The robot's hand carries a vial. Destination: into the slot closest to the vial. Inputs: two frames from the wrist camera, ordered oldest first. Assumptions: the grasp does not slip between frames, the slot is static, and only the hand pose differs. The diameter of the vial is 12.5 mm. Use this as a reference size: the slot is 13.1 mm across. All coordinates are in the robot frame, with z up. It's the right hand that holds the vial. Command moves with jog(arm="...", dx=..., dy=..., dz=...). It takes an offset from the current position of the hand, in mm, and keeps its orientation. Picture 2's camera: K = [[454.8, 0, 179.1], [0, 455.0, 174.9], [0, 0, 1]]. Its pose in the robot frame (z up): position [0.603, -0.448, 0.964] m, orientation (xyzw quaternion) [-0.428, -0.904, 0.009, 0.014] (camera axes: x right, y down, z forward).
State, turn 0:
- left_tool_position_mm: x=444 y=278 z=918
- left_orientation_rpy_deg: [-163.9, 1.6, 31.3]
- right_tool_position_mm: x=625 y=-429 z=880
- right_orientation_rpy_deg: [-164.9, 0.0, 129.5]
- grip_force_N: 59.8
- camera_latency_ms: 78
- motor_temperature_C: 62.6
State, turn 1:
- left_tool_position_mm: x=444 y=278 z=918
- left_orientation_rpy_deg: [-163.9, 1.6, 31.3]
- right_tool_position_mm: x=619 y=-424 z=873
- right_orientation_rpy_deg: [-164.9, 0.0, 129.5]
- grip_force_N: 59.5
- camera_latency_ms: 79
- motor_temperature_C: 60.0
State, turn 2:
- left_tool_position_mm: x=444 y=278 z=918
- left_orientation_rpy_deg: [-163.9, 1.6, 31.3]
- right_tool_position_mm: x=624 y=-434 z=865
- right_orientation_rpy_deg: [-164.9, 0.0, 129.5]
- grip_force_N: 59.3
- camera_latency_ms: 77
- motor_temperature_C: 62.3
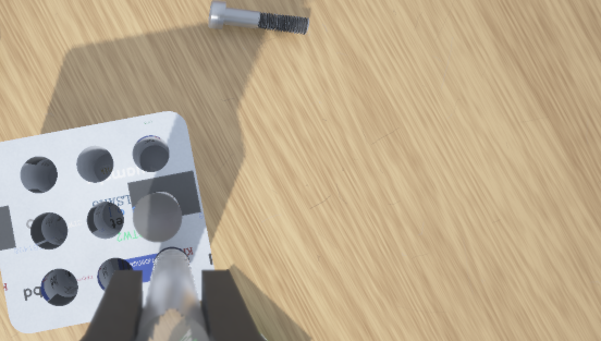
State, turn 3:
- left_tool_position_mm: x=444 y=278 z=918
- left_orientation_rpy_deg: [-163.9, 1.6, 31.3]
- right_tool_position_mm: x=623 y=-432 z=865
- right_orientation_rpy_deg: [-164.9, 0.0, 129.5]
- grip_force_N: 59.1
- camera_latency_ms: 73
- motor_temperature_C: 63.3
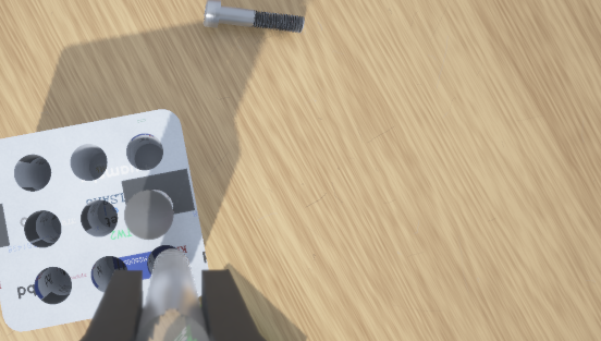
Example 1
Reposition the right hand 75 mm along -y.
jog(arm="right", dx=0, dy=-75, dz=0)
